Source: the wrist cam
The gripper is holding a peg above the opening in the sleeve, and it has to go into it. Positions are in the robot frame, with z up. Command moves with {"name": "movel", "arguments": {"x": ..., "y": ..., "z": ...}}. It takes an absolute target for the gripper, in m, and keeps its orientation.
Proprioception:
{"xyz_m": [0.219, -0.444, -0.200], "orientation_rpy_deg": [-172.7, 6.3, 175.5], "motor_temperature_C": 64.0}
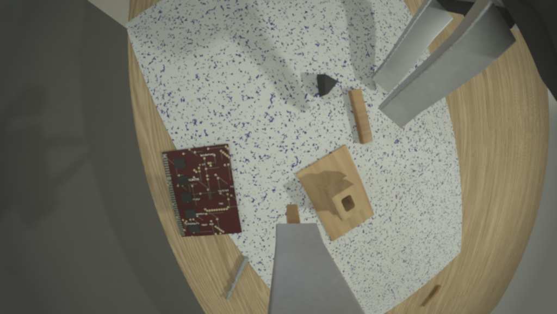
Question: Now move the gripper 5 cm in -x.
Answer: {"name": "movel", "arguments": {"x": 0.169, "y": -0.444, "z": -0.200}}
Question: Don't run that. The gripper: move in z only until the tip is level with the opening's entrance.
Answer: {"name": "movel", "arguments": {"x": 0.219, "y": -0.444, "z": -0.208}}
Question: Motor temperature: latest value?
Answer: 64.0 C
